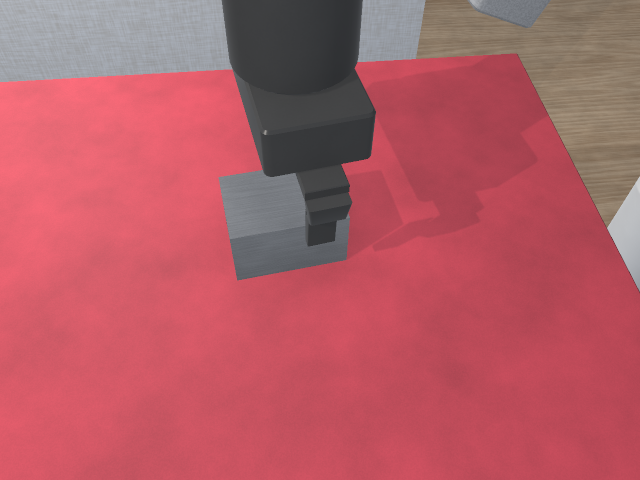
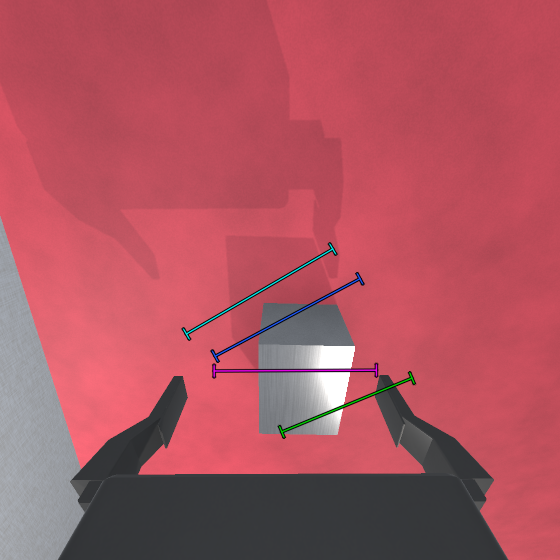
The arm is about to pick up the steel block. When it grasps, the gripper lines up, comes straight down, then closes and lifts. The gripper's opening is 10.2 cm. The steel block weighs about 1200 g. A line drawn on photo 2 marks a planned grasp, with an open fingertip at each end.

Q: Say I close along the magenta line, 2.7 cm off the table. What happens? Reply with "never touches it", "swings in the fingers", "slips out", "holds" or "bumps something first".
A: holds

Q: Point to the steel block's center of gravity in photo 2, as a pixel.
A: (299, 367)
